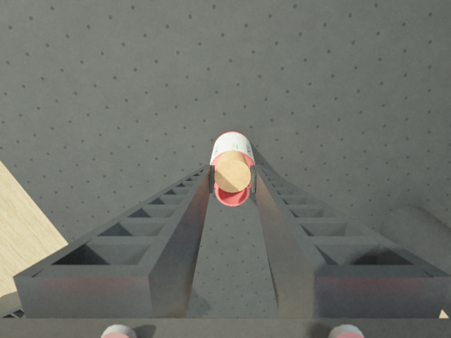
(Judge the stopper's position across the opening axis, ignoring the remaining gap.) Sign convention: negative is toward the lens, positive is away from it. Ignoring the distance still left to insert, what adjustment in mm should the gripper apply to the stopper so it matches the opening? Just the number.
24.3
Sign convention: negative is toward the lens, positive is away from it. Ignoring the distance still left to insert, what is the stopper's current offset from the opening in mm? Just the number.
-24.3
